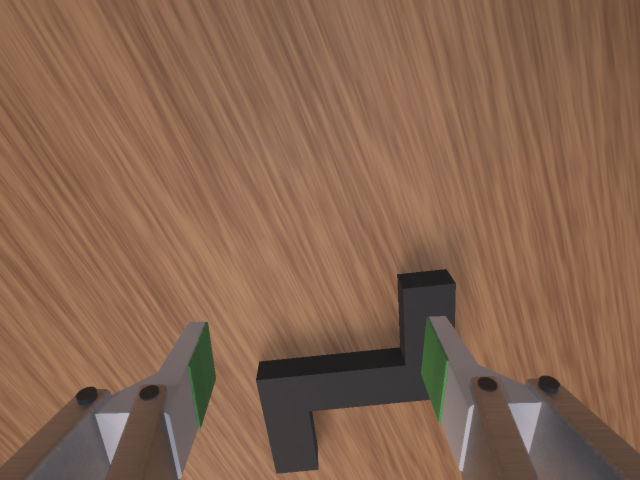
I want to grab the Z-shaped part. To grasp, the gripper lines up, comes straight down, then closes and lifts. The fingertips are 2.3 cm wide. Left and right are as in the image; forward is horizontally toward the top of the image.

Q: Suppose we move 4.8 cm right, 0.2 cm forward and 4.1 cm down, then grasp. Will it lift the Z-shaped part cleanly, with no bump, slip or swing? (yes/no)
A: yes

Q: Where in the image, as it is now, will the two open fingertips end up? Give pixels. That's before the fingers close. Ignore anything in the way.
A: (347, 283) and (512, 279)

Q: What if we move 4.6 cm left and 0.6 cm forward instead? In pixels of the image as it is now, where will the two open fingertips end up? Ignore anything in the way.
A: (67, 337) and (283, 332)

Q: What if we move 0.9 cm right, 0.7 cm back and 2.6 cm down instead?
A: (253, 322) and (429, 318)
